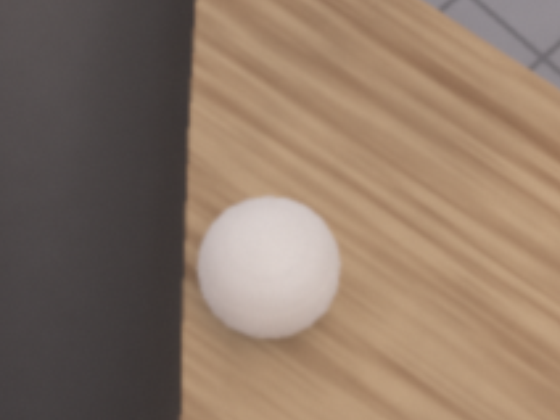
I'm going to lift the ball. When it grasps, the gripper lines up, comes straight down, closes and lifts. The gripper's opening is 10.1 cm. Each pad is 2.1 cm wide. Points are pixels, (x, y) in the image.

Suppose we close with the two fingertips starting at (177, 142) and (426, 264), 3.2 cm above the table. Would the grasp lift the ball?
No.
